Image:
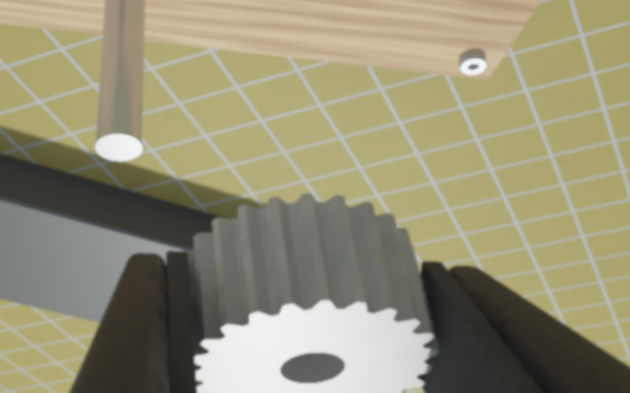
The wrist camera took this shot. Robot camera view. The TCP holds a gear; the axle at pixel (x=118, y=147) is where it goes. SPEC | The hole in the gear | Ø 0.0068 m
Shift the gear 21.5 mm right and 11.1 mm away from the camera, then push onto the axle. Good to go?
No. That move goes the wrong way. Swing the gear's back end 3° left and 5° away from the camera, pivoting on its leading end. Move the gear 21.5 mm left and 11.1 mm away from the camera. Then slide it straight on.
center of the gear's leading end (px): (296, 263)
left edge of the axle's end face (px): (95, 147)
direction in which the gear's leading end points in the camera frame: [-0.02, -0.69, 0.72]
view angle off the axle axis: 56°
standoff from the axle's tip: 23.1 mm
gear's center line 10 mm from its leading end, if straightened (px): (303, 349)
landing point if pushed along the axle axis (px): (283, 96)
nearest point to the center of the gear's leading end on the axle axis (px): (111, 307)
